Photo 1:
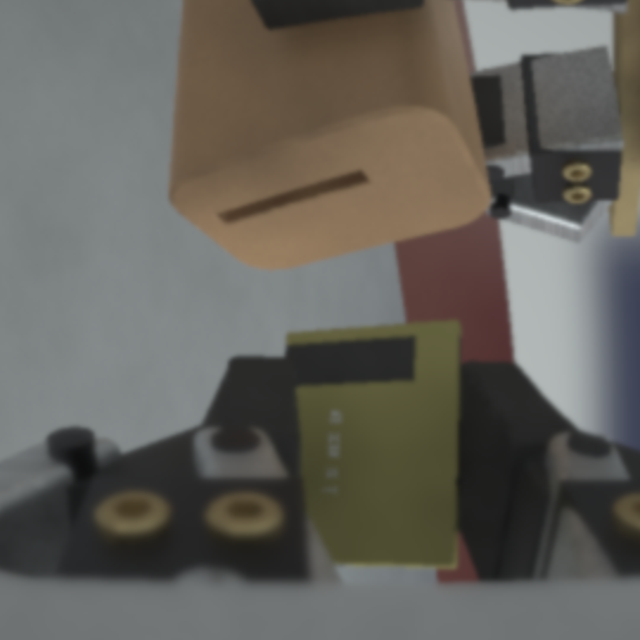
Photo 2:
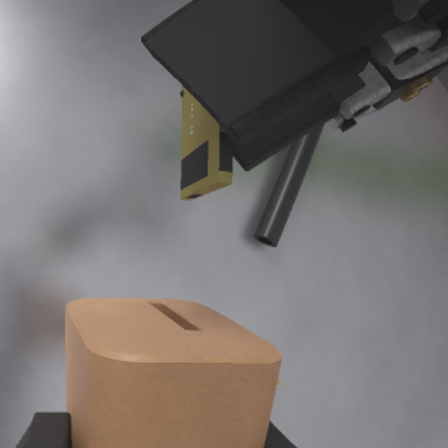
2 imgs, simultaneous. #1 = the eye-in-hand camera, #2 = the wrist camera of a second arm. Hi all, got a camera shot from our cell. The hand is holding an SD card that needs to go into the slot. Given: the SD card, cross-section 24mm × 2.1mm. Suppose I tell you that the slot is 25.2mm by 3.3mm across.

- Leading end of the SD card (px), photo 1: (372, 328)
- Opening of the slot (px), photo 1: (289, 198)
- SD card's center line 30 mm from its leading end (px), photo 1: (361, 549)
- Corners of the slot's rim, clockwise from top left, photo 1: (214, 215), (360, 171), (369, 182), (225, 225)
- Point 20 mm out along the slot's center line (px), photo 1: (292, 314)
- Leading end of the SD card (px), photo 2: (202, 193)
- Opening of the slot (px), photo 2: (172, 314)
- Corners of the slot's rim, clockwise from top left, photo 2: (148, 301), (161, 302), (203, 330), (186, 329)
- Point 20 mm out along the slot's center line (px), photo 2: (179, 217)
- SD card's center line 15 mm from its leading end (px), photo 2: (204, 113)
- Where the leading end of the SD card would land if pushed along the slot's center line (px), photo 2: (192, 328)
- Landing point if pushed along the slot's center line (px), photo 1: (361, 178)
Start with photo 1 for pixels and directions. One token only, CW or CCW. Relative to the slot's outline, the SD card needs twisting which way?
CCW
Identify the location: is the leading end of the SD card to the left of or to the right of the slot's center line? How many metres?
Right, 0.0110 m
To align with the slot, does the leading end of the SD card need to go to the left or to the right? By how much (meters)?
Left, 0.0110 m
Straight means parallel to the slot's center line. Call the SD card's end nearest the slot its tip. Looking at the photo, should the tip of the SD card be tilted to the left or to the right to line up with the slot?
To the left.
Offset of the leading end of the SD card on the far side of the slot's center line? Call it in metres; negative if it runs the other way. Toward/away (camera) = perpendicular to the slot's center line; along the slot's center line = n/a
-0.0046
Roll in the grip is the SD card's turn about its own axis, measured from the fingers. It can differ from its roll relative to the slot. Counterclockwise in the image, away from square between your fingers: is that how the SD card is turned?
Yes
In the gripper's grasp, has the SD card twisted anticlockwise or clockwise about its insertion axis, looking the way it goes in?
Anticlockwise
